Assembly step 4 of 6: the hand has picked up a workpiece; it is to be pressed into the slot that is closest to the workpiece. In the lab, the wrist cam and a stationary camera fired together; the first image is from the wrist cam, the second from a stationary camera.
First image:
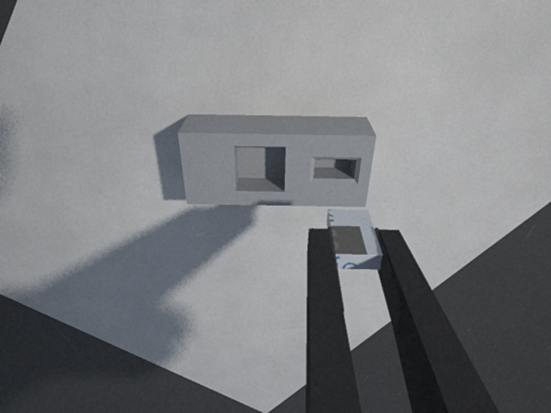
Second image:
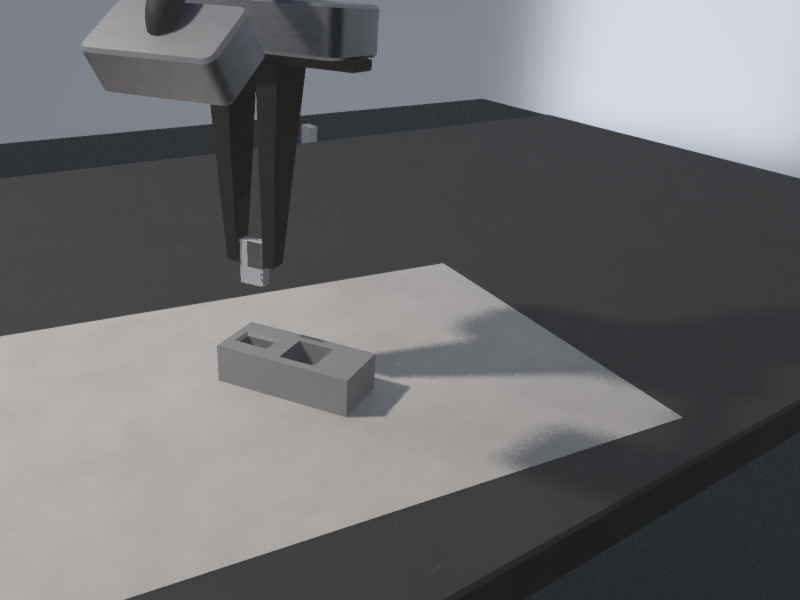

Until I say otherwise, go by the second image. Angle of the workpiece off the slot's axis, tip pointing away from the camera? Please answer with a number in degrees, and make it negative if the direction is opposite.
0
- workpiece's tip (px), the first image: (347, 216)
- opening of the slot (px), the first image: (335, 170)
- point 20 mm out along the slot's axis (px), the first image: (340, 192)
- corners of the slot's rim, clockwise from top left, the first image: (314, 160), (357, 161), (354, 180), (313, 180)
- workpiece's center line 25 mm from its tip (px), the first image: (356, 257)
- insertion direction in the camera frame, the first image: [0.02, -0.53, 0.85]
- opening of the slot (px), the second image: (256, 339)
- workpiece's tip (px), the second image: (254, 282)
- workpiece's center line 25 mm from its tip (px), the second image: (254, 243)
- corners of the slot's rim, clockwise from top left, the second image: (238, 339), (248, 333), (274, 340), (265, 346)
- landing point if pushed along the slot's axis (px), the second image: (256, 339)
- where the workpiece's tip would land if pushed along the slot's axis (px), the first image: (336, 171)
